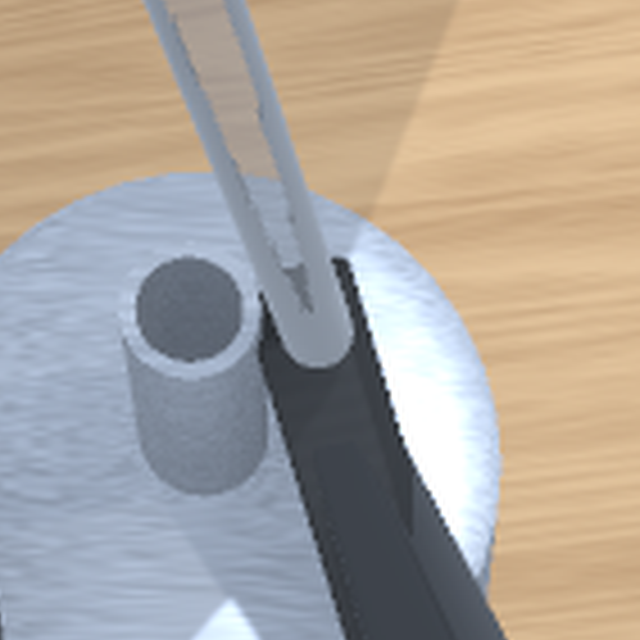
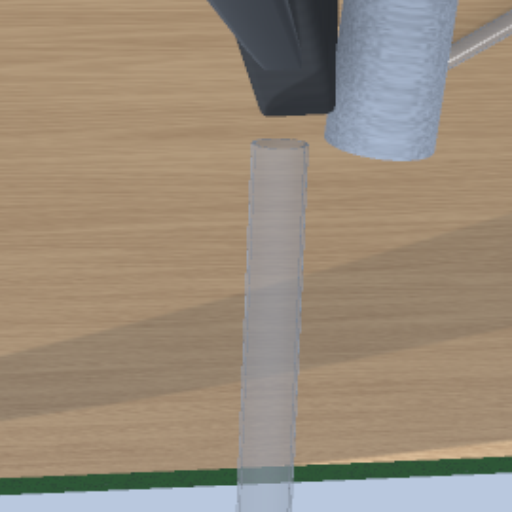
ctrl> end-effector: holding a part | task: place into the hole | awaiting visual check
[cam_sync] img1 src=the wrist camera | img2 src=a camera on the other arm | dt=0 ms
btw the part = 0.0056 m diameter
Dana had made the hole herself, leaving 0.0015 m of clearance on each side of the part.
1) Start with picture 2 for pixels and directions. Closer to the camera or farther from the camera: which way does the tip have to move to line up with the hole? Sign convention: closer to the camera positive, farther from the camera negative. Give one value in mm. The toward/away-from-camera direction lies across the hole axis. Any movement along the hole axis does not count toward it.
-3.1

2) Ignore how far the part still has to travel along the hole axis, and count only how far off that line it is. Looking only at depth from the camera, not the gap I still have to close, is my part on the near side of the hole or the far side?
It's on the near side.

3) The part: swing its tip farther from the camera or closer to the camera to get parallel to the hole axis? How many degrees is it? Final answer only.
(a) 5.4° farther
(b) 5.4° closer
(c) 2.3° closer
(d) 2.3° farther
b

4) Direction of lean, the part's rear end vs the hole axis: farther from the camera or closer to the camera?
Closer

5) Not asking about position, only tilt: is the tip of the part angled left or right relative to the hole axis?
Left

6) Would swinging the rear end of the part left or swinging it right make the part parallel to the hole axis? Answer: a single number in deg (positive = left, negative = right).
+5.2
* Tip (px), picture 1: (317, 332)
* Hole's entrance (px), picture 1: (189, 309)
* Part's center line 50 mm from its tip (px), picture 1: (251, 152)
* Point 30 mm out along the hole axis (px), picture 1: (172, 166)
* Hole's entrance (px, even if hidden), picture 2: (379, 143)
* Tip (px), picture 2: (280, 143)
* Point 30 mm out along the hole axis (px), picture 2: (339, 413)
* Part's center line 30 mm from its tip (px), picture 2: (267, 434)
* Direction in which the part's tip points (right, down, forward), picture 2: [0.06, -0.99, -0.11]
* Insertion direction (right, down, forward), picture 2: [0.15, -0.97, -0.20]
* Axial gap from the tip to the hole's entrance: 0.5 mm
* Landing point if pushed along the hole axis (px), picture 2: (280, 138)
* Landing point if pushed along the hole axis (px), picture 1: (317, 334)

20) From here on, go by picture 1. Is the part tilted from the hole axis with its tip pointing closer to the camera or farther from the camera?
Farther

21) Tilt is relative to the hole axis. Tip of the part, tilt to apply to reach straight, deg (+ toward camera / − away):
5.6°
